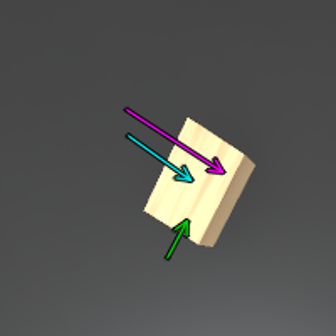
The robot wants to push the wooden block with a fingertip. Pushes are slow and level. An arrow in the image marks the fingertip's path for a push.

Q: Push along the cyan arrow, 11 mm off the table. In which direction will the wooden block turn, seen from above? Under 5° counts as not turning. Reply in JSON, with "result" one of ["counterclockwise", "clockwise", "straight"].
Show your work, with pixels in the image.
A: The push goes from (128, 135) to (190, 180).
In the image, it goes mostly right.
The center of mass is at (201, 187).
The push's line passes through the center of mass.
Pushing right, through the center of mass, slides it with almost no turn.
Answer: {"result": "straight"}
